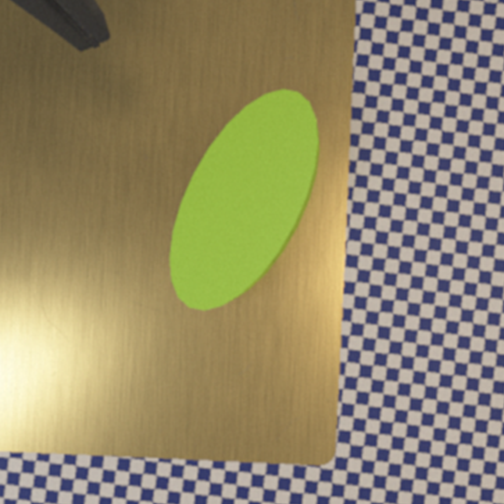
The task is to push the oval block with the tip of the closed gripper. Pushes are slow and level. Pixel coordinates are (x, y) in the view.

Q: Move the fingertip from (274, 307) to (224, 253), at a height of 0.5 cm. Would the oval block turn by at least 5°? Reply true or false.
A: true
